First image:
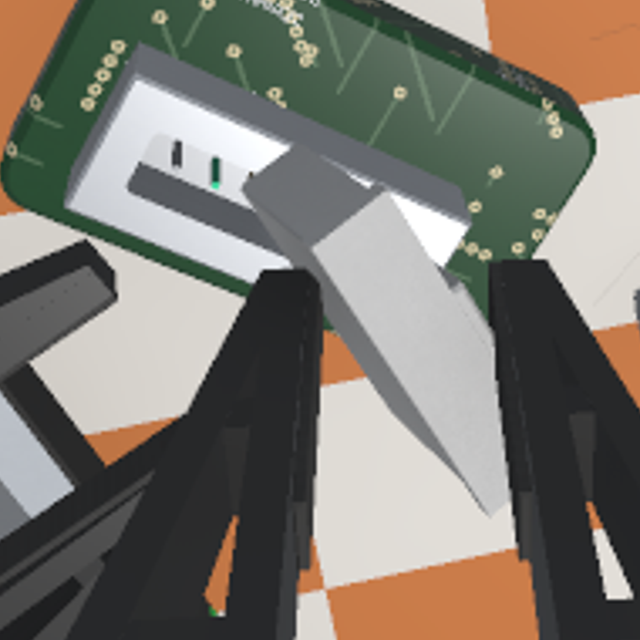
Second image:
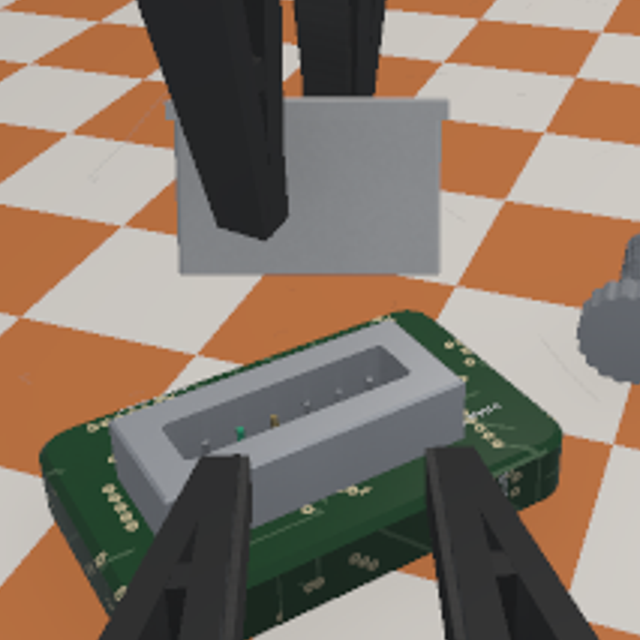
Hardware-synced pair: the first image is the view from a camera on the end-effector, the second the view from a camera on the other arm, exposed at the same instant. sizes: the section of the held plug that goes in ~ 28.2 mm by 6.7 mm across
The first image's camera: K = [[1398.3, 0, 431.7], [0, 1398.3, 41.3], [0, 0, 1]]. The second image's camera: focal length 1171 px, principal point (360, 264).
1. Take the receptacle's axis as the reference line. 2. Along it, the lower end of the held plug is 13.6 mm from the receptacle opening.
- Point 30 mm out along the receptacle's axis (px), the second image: (274, 157)
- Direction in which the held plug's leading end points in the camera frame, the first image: [-0.44, -0.18, 0.88]
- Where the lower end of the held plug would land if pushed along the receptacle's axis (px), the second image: (315, 369)
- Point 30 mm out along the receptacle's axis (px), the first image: (288, 399)
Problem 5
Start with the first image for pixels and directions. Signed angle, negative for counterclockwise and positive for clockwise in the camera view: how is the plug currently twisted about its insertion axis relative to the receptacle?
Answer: 32°
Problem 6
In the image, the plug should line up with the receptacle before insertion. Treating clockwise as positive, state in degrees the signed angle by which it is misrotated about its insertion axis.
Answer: +32°
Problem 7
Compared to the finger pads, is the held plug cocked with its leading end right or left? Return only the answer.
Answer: Left
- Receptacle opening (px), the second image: (289, 399)
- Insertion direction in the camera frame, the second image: [0.02, 0.86, 0.52]
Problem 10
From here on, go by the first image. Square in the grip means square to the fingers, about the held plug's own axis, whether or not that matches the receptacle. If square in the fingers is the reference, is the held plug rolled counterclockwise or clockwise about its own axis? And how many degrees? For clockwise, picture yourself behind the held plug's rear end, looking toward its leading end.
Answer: Counterclockwise, 29°
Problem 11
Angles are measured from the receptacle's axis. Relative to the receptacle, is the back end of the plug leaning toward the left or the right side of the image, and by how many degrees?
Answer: Toward the right side, 19 degrees
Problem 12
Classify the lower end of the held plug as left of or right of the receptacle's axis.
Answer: Right
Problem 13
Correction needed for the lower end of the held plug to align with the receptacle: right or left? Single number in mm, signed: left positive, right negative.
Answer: 6.1
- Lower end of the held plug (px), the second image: (310, 270)
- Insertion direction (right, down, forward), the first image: [-0.14, -0.36, 0.92]
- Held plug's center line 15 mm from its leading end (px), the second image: (309, 133)
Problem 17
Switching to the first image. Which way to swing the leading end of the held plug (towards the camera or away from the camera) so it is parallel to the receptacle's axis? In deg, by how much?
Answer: Towards, 8°
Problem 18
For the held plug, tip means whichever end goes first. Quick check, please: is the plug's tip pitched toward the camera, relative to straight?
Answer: No
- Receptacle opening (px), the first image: (273, 217)
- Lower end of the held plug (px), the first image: (347, 282)
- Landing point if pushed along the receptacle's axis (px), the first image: (335, 210)
